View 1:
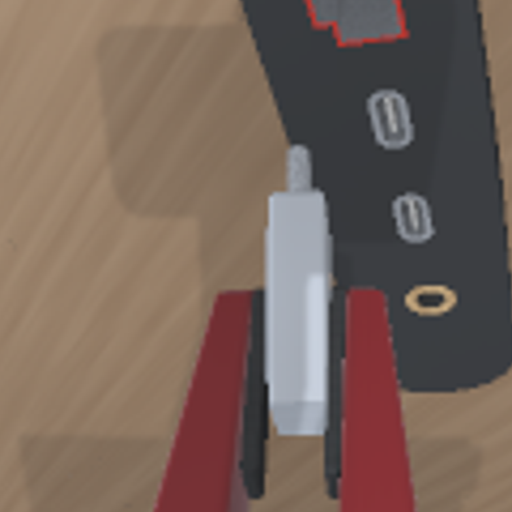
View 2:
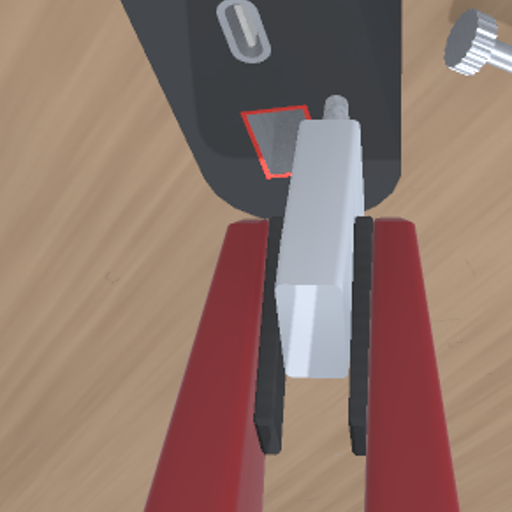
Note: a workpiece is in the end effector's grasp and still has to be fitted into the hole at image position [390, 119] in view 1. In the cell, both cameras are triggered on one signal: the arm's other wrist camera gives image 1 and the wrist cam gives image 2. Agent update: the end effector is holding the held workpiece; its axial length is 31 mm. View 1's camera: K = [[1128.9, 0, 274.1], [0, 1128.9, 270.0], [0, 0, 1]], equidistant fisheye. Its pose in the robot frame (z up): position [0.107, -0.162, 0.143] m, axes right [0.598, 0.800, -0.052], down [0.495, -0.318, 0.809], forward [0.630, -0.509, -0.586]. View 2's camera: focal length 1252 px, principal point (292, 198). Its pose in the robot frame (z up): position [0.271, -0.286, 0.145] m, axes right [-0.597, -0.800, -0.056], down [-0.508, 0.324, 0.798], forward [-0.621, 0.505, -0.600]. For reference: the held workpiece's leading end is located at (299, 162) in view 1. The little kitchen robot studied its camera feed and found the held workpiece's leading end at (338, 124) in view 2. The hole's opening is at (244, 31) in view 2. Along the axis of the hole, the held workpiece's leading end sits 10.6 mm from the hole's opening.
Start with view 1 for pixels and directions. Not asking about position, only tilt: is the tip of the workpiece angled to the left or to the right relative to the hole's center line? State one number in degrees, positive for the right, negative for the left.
-2
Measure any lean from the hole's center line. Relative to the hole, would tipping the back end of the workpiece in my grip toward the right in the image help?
No
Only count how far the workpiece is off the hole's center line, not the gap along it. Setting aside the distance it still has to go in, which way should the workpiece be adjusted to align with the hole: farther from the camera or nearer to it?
Farther
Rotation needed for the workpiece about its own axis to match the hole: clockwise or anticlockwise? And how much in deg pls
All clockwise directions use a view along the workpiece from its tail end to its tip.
Anticlockwise, 8°
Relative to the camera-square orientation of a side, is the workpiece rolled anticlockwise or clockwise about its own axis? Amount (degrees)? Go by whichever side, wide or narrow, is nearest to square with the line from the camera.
Anticlockwise, 4°
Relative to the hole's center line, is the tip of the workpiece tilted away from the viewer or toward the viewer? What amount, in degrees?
Toward, 12°
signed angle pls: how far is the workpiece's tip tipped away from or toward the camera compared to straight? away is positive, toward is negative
-12°
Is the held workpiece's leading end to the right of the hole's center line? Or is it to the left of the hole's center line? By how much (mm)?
Left, 11 mm
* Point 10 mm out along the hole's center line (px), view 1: (392, 180)
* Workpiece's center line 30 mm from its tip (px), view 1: (301, 408)
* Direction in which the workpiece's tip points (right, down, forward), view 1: [0.00, -0.91, 0.41]
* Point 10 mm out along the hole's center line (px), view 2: (236, 97)
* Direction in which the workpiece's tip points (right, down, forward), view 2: [0.10, -0.66, 0.75]
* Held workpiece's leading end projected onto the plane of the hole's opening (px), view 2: (341, 54)
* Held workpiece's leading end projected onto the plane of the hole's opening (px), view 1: (303, 98)
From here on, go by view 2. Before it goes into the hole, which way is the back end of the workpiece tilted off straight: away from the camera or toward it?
The back end is tilted 12° toward the camera.
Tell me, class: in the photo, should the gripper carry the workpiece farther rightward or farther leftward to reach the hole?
It should carry it farther leftward.
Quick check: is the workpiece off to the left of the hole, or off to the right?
It's off to the right.
